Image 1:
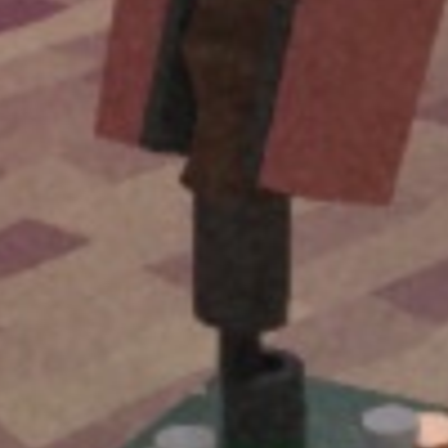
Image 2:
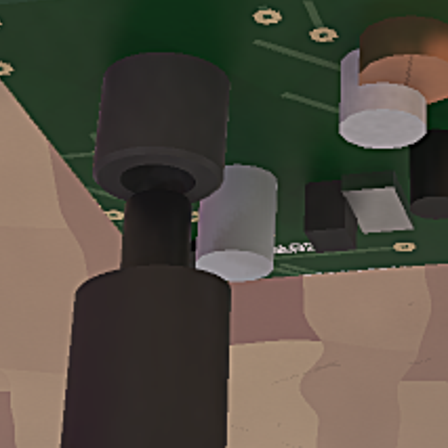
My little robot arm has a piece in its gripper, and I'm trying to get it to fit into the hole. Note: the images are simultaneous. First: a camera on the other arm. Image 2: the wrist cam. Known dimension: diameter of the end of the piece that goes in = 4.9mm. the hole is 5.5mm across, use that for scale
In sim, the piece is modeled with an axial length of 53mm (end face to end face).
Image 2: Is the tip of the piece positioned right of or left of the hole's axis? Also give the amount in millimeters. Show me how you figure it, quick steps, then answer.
Leading end at (158, 204), hole at (157, 181)
Gap along the axis ≈ 0.3 mm
Pushed straight in, it lands at (159, 200)
Its miss has a component of 3.4 px right
Scale that way ≈ 13.8 px/mm
Offset = 3.4 / 13.8 = 0.2 mm
Answer: 0.2 mm right
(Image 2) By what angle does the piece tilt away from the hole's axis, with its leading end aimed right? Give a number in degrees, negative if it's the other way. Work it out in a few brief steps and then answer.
Leading end at (158, 204)
10 mm back along its center line: (150, 337)
If it were straight, that would be at (146, 340)
The difference has a component of 3.7 px right
At about 14.44 px/mm, that's 3.7 / 14.44 = 0.3 mm
Its back end leans asin(0.3 / 10) = 2° that way, so its leading end points left
Answer: -2
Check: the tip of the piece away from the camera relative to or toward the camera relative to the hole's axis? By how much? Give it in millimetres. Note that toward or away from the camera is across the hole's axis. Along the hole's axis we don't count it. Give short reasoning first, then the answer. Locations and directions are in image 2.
Image 2: leading end at (158, 204), hole at (157, 181)
Image 1: leading end at (239, 372), hole at (261, 364)
Let g be the gap along the axis, d the offset away from image 2's camera, and s the offset to the right in image 2
s ≈ 0.2 mm
In image 2 it looks 1.7 mm out along the axis: 0.91 g + 0.42 d = 1.7
In image 1 it looks -2.4 mm across the axis (right is positive): -0.78 d + 0.63 s = -2.4
Solving: g = 0.4 mm, d = 3.2 mm
Answer: 3.2 mm away
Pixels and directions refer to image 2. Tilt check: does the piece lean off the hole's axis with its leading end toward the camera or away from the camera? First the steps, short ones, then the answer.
If it were straight, the piece would be seen about 66° from end-on
It's seen about 63° from end-on
Its back end leans 66 - 63 = 3° toward the camera, so its leading end points away from the camera
Answer: away
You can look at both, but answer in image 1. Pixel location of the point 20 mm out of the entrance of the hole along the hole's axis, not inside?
(254, 197)
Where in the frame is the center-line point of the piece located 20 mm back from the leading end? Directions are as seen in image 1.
(242, 203)
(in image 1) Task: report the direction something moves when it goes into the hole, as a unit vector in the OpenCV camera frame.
[0.03, 0.94, 0.35]
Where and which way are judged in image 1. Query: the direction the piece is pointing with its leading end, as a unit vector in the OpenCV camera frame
[-0.02, 0.94, 0.33]
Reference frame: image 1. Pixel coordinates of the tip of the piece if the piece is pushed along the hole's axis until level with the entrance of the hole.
(239, 374)
